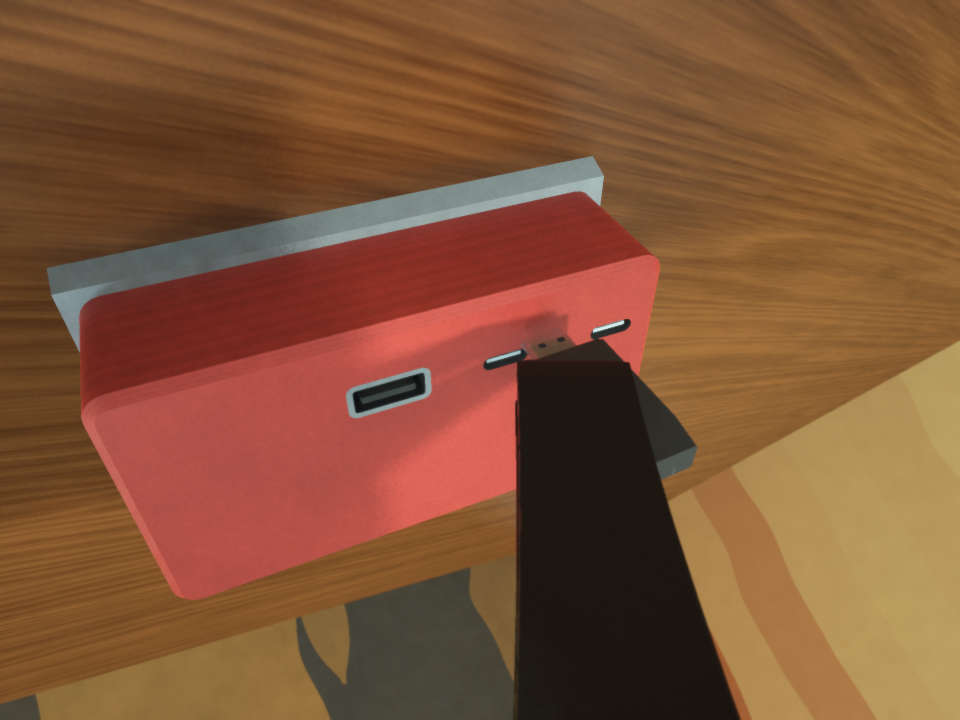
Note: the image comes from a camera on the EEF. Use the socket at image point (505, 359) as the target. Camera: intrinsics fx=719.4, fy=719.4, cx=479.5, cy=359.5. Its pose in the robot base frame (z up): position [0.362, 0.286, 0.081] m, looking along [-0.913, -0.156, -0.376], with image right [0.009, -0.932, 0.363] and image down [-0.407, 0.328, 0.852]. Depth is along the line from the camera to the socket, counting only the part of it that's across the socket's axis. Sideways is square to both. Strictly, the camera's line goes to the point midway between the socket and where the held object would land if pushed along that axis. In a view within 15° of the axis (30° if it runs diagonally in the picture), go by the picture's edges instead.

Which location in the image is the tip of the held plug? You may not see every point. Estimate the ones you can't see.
[541, 336]

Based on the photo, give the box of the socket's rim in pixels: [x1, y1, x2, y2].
[483, 348, 527, 370]

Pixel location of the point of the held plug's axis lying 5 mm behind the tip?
[556, 354]

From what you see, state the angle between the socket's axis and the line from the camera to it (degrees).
47.9°

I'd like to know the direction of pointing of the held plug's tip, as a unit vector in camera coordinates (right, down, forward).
[-0.44, -0.61, 0.66]

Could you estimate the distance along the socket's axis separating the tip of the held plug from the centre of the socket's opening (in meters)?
0.0027 m

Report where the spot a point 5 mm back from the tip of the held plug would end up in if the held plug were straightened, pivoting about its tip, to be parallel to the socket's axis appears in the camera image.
[554, 354]

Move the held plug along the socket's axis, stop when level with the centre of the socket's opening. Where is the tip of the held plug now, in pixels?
[534, 327]

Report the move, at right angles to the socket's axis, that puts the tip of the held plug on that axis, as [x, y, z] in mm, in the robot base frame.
[-4.3, 6.1, 2.1]

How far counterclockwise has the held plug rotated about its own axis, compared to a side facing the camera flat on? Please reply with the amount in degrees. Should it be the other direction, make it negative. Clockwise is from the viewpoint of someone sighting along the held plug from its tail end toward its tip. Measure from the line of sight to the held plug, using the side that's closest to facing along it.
-32.5

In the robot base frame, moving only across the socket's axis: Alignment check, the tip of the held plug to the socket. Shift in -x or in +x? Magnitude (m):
-x, 0.0043 m

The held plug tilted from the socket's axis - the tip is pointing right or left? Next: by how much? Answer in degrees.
left, 2.3°

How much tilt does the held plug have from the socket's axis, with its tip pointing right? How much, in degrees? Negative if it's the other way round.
-2.3

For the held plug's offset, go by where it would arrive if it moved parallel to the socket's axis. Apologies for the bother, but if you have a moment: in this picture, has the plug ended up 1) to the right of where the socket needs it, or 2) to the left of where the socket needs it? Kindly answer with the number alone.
1

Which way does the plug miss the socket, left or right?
right

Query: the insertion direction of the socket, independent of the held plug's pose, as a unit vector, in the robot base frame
[-0.38, 0.06, -0.92]

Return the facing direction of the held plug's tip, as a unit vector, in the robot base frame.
[-0.36, 0.11, -0.93]

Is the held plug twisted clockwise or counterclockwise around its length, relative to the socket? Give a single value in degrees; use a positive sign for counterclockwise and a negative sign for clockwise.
0.0

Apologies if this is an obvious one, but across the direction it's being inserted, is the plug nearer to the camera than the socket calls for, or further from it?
nearer

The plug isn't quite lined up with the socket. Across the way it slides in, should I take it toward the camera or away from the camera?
away
